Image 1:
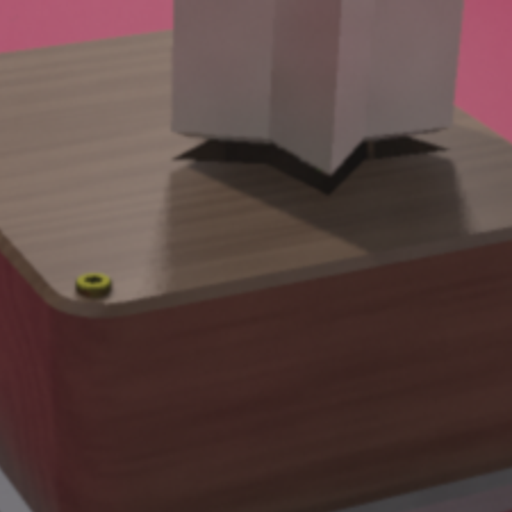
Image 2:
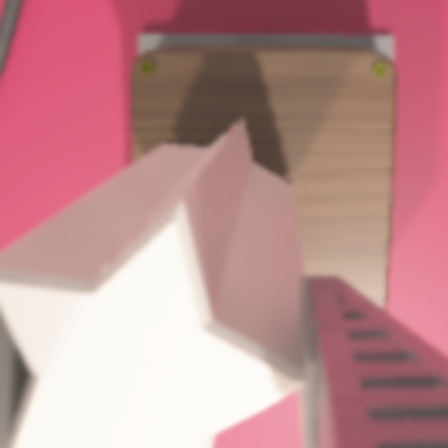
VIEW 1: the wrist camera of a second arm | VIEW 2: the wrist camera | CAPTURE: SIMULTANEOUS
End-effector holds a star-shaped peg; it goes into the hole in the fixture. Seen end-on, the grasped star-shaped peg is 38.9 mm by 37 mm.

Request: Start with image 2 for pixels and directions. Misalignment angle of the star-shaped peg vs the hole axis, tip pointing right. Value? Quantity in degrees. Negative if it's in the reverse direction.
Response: 0
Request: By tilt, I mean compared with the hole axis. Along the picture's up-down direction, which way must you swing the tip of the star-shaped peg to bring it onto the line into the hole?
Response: Upward
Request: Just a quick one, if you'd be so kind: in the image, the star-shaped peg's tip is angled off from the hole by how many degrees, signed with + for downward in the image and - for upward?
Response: +3°
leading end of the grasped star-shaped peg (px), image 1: [305, 117]
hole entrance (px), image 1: [305, 137]
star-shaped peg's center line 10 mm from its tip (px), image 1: [309, 49]
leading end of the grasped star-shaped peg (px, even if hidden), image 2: [222, 184]
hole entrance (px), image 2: [222, 182]
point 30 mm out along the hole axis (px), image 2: [215, 205]
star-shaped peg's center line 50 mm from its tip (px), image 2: [206, 216]
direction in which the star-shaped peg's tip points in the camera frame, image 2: [0.01, -0.19, 0.98]
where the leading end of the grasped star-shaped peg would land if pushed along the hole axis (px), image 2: [222, 182]
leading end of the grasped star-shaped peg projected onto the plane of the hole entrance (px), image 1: [304, 137]
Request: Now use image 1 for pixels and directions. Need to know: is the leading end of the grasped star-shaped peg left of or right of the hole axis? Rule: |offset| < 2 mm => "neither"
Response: neither
